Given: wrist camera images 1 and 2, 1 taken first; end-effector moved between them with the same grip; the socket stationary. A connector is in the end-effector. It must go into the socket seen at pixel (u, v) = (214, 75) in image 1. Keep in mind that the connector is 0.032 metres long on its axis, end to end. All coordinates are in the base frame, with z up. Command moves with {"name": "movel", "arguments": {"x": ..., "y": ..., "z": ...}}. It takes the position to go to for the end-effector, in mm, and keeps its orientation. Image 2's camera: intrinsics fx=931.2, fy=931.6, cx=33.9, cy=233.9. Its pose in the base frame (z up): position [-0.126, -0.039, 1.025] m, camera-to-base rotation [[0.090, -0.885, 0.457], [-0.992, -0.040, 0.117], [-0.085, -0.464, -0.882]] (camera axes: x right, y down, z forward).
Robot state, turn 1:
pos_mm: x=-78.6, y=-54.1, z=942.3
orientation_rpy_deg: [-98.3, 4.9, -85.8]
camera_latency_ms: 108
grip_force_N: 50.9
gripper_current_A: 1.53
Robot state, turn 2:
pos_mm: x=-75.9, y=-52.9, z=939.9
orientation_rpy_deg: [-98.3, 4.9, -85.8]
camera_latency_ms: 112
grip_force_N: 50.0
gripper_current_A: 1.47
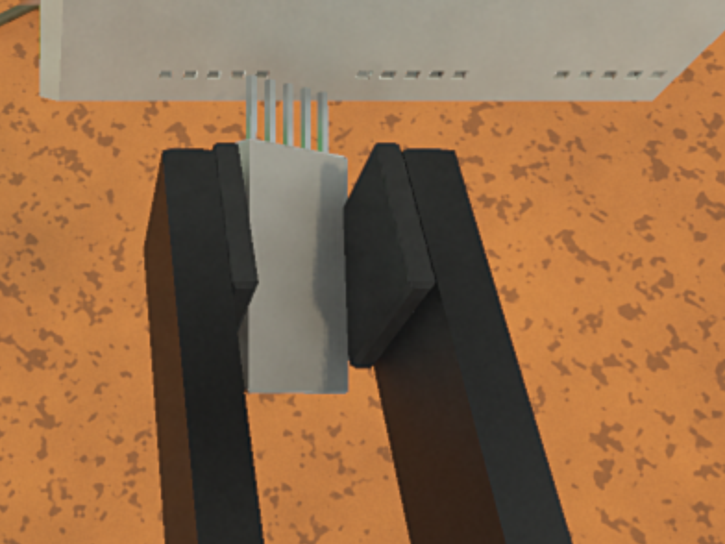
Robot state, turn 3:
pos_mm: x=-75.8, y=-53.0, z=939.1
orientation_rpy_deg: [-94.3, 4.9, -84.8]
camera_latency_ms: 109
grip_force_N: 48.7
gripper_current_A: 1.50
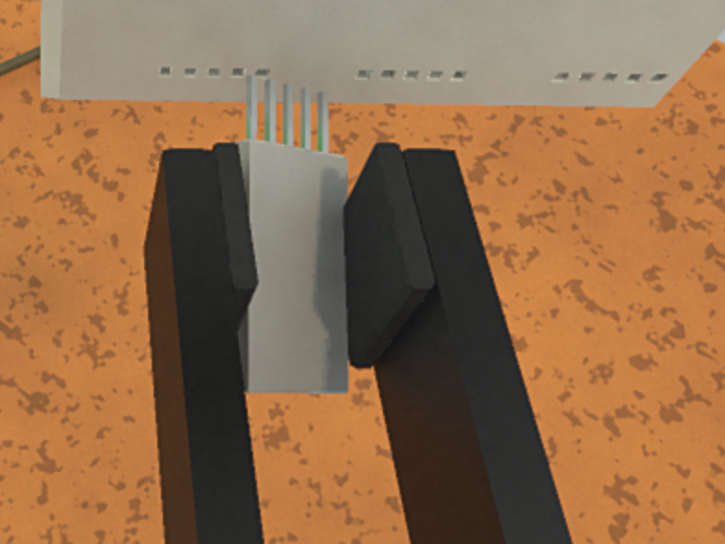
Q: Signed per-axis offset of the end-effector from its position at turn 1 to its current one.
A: x=2.8, y=1.1, z=-3.2
